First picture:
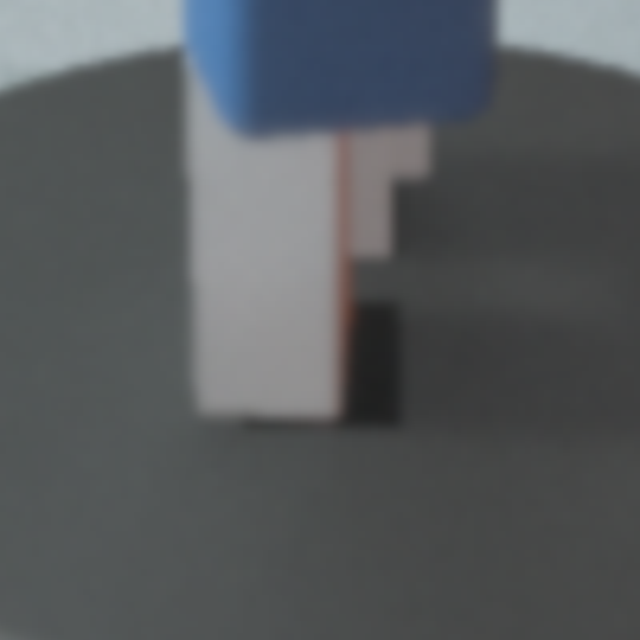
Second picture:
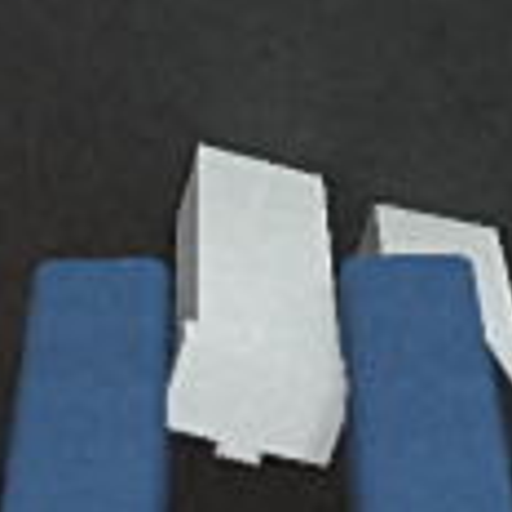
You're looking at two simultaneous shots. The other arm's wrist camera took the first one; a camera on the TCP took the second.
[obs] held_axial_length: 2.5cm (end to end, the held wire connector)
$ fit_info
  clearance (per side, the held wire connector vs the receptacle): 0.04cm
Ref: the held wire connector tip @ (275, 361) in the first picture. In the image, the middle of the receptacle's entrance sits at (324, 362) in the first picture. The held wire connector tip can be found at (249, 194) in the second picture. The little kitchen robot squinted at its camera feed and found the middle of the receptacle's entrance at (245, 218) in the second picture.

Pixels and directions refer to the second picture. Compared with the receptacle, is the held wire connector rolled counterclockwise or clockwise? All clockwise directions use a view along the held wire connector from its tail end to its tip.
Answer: Clockwise

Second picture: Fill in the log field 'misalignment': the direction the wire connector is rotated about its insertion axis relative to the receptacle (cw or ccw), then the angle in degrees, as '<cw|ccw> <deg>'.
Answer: cw 3

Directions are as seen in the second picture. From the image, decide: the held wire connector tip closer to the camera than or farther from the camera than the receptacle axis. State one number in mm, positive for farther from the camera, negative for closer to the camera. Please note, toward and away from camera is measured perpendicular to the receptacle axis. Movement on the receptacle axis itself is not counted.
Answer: -2

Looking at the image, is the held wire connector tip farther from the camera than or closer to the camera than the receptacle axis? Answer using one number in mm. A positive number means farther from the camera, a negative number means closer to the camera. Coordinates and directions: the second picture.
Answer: -2

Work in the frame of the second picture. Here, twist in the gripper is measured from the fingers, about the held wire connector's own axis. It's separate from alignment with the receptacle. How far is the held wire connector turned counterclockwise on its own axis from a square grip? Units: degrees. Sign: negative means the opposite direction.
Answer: -17
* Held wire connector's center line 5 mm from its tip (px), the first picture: (273, 243)
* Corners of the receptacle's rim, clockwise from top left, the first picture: (249, 299), (401, 299), (404, 428), (243, 428)
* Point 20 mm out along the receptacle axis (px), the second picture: (250, 380)
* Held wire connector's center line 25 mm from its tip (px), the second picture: (256, 400)
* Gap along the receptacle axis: 0 mm
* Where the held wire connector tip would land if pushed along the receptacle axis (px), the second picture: (249, 193)
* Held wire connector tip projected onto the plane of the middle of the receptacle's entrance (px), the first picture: (275, 364)
